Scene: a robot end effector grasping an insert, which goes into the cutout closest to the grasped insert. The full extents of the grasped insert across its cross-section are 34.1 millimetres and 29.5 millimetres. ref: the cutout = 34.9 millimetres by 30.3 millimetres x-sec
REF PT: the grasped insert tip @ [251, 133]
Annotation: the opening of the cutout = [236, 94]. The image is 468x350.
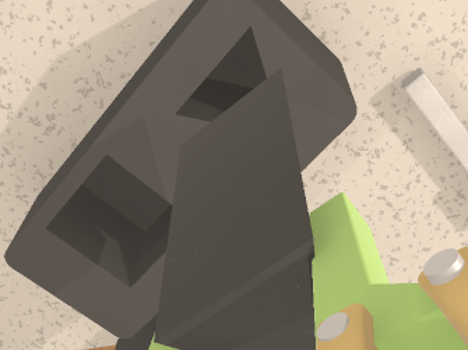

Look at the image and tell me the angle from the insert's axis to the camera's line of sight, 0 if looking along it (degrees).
22

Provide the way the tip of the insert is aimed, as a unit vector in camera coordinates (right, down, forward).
[-0.02, -0.60, 0.80]

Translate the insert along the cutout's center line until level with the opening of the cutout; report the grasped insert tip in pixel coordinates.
[252, 101]

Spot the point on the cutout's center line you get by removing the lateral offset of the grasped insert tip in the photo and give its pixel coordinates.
[234, 126]

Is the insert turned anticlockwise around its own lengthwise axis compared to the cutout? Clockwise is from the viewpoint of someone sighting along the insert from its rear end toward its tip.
no

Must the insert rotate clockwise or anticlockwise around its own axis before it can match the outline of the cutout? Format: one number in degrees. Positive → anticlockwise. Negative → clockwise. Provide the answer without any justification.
10

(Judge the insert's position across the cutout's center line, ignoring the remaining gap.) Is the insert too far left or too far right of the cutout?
right

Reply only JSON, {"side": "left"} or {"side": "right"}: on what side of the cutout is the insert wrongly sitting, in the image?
{"side": "right"}

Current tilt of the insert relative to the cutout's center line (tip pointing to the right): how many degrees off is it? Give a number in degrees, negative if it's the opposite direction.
-2

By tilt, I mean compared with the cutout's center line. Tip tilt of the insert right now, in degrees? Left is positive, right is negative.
+2°

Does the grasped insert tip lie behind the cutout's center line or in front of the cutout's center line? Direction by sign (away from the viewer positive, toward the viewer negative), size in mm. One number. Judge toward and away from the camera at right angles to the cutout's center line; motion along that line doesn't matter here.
1.8

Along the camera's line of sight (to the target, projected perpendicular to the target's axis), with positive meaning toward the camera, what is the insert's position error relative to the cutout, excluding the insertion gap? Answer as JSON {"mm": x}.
{"mm": -1.8}

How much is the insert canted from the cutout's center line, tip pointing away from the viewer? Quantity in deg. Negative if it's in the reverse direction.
-1
